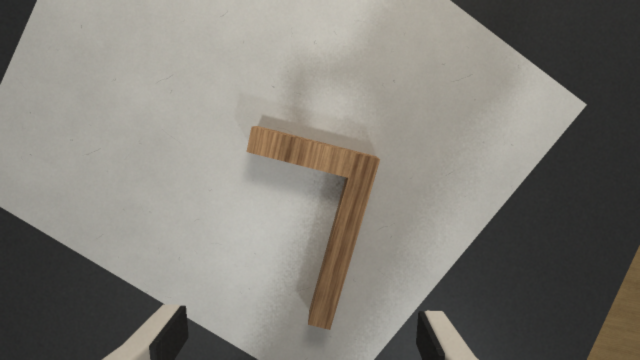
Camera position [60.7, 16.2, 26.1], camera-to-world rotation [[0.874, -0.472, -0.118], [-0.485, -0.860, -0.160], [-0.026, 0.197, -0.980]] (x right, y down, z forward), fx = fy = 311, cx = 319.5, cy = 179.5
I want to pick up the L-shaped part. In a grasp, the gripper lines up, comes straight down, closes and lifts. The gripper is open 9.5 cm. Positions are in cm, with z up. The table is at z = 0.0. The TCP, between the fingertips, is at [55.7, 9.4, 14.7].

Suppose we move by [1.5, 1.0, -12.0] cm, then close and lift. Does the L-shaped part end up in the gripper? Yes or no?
No
